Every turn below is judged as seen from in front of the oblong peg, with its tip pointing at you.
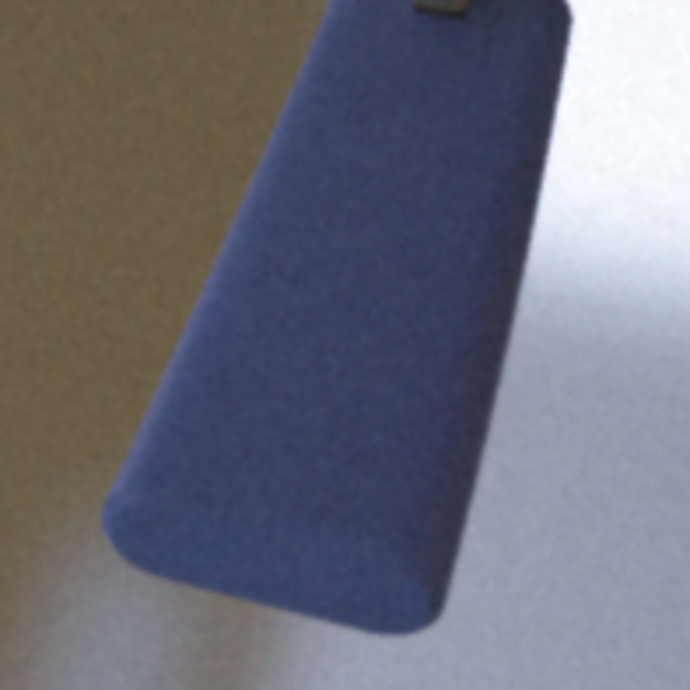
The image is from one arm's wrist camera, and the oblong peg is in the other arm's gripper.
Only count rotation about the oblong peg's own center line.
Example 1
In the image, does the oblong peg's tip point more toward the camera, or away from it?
toward
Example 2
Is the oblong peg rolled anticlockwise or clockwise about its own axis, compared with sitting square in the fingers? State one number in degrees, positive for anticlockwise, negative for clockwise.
-6
